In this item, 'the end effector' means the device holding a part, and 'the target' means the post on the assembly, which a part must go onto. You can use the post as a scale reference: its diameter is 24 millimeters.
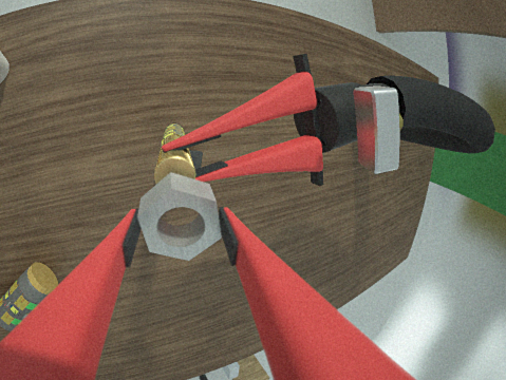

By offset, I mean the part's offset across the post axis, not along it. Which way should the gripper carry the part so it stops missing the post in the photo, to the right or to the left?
It should carry it to the left.
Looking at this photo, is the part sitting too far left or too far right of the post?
It's sitting too far right.
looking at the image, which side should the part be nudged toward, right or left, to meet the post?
left
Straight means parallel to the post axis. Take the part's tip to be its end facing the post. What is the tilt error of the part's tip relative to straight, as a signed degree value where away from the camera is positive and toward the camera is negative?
-5°
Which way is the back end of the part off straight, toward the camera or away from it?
Away from the camera, by 5°.
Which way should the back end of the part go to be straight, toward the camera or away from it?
Toward the camera, by 5°.
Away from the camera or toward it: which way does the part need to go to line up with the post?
toward
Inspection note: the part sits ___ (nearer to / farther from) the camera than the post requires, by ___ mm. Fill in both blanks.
Farther from, 17 mm
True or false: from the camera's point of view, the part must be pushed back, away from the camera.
False
